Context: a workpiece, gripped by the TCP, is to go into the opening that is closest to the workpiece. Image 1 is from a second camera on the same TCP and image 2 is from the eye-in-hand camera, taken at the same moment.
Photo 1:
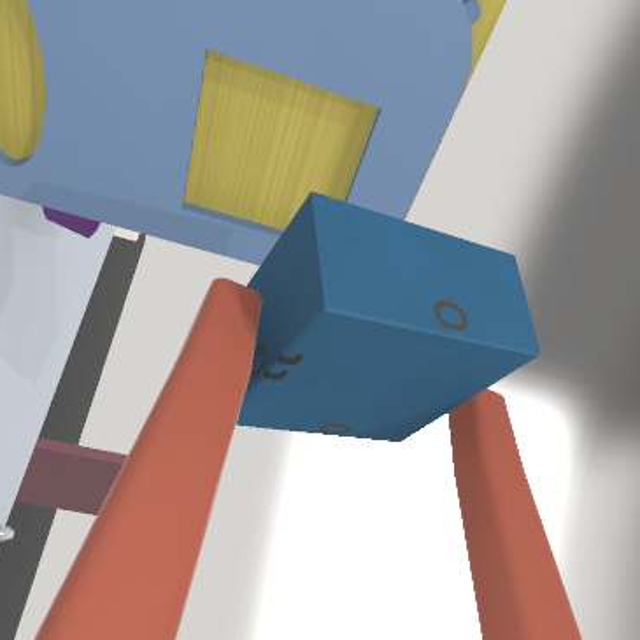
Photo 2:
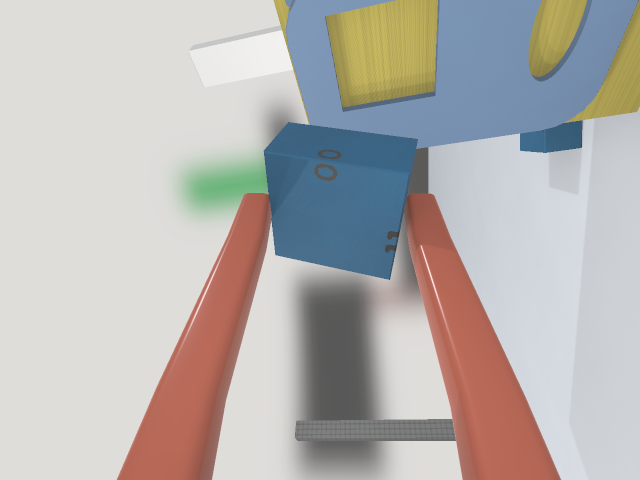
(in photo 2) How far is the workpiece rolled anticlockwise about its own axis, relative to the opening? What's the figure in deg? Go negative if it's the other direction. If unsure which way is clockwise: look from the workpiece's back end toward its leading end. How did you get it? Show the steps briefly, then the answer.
Across its leading end, its midline runs from x=293, y=176 to x=405, y=195
Matched to the opening, that would run from x=294, y=185 to x=406, y=185
So it's rolled about 11° clockwise
Answer: -11
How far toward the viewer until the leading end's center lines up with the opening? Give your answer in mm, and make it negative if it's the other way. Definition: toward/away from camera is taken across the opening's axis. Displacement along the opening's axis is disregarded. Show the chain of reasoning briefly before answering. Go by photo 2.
Photo 2: leading end at x=347, y=185, opening at x=384, y=59
Photo 1: leading end at x=357, y=292, opening at x=274, y=162
Let g be the gap along the axis, d the offset away from photo 2's camera, and s the offset to the right in photo 2
s ≈ -18.7 mm
In photo 2 it looks 37.6 mm out along the axis: 0.47 g + 0.88 d + 0.1 s = 37.6
In photo 1 it looks 20.3 mm out along the axis: 0.47 g - 0.88 d - 0.11 s = 20.3
Solving: g = 61.4 mm, d = 12.1 mm
Answer: 12.1
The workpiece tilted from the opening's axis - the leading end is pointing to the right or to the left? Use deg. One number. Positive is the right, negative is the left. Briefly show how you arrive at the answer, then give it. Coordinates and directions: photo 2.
Leading end at x=347, y=185
20 mm back along its center line: x=333, y=218
If it were straight, that would be at x=348, y=228
The difference has a component of 13.4 px to the left
At about 3.02 px/mm, that's 13.4 / 3.02 = 4.4 mm
Its back end leans asin(4.4 / 20) = 13° that way, so its leading end points to the right
Answer: 13
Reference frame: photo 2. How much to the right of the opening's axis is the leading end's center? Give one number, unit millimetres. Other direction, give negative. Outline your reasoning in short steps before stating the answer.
Leading end at x=347, y=185, opening at x=384, y=59
Gap along the axis ≈ 61.3 mm
Pushed straight in, it lands at x=345, y=91
Its miss has a component of 42.3 px to the left
Scale that way ≈ 2.26 px/mm
Offset = 42.3 / 2.26 = 18.7 mm
Answer: -18.7
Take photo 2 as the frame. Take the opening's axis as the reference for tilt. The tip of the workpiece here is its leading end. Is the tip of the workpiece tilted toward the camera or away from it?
away
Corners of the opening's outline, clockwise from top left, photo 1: x=206, y=48, x=381, y=108, x=328, y=250, x=181, y=208
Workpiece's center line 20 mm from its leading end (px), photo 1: x=370, y=382
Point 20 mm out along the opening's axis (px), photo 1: x=268, y=202
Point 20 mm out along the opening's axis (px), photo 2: x=388, y=85
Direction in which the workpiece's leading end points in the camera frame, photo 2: [0.29, -0.64, 0.71]
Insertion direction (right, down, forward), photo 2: [0.03, -0.81, 0.59]
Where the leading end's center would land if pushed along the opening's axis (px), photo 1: x=356, y=144
